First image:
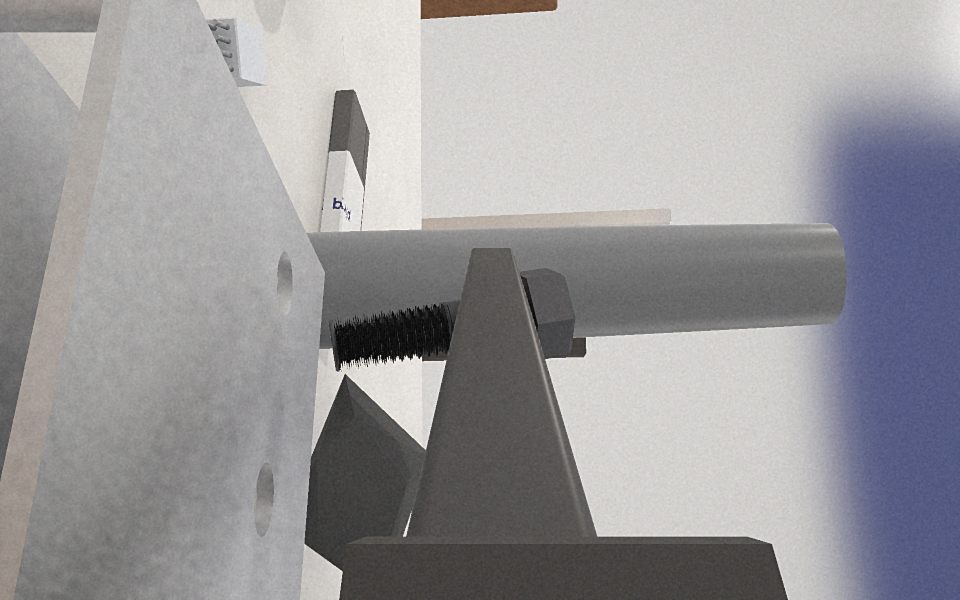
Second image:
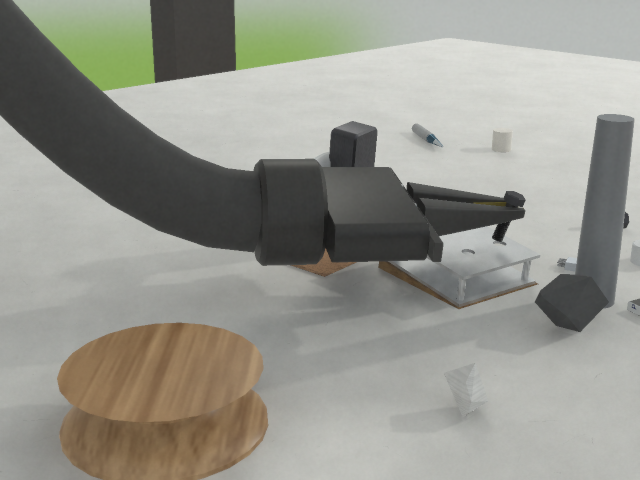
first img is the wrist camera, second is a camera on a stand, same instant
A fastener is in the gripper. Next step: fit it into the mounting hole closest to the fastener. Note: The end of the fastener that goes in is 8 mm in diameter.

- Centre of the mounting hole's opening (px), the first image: (285, 284)
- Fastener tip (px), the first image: (332, 345)
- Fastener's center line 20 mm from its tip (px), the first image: (467, 324)
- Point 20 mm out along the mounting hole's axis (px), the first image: (424, 284)
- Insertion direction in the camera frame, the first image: [-1.00, 0.00, 0.00]
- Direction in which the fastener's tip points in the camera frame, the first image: [-0.97, 0.14, -0.19]
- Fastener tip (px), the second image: (496, 239)
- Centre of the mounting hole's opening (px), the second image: (499, 243)
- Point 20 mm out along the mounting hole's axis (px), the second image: (503, 217)
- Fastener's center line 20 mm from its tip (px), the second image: (508, 213)
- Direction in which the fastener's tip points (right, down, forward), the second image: [-0.30, 0.87, 0.40]
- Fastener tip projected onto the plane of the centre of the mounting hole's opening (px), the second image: (495, 247)
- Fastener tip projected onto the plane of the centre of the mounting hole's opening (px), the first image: (286, 345)
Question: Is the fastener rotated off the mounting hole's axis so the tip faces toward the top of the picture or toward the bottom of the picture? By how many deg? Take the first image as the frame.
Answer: 9° down
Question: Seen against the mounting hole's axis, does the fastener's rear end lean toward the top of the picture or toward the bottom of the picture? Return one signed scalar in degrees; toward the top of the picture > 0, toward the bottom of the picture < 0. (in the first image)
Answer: 9
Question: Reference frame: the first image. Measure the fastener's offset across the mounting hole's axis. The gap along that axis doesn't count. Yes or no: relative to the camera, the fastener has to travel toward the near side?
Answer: Yes
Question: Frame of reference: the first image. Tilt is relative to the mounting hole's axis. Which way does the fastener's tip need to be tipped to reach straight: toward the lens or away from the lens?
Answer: Away from the lens, by 11°.
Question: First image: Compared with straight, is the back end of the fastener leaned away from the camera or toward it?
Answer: Away from the camera
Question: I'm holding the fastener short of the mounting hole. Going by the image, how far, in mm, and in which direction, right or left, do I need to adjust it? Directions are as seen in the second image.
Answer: 2.3 mm, right
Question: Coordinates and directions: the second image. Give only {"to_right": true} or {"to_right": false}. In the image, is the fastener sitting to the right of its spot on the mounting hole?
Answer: {"to_right": false}
